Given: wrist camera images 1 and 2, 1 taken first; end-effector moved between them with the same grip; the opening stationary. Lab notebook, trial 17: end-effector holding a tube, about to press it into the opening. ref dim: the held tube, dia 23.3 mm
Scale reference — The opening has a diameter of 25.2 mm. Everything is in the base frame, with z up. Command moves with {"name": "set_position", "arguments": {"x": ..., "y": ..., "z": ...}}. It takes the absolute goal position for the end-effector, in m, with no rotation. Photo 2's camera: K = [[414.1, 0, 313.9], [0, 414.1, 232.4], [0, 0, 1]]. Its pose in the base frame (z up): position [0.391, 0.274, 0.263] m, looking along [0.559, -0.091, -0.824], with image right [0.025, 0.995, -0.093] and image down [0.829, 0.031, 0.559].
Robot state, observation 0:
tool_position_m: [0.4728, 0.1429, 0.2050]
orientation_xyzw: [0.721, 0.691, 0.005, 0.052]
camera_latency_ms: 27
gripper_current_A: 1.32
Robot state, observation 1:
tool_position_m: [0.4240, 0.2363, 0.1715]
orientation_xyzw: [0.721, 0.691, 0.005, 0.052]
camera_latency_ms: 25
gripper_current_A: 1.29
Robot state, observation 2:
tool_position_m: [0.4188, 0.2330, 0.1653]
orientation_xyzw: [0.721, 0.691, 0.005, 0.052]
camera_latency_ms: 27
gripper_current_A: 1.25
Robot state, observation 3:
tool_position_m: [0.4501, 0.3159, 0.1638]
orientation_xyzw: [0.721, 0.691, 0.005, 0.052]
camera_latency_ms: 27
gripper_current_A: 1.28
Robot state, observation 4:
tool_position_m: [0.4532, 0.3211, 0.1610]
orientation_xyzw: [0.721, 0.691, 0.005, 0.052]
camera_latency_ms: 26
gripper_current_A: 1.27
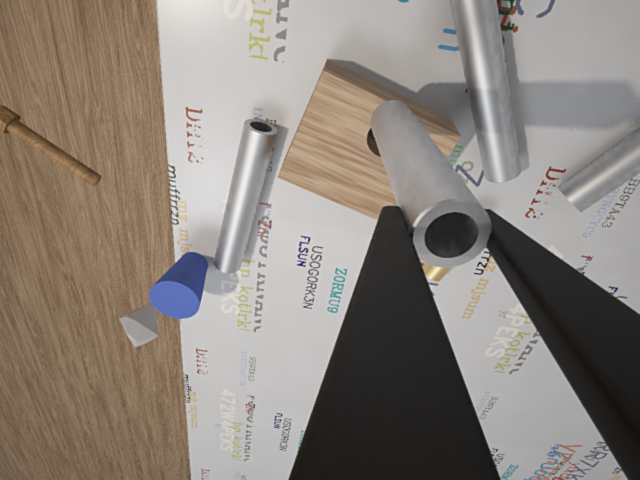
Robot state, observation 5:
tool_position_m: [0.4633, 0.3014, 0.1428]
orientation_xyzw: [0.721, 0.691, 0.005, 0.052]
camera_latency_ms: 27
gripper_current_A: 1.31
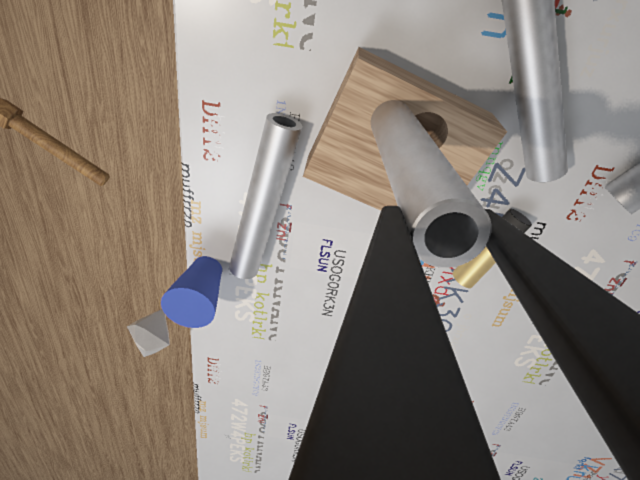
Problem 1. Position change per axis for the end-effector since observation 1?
[0.0393, 0.0651, -0.0287]
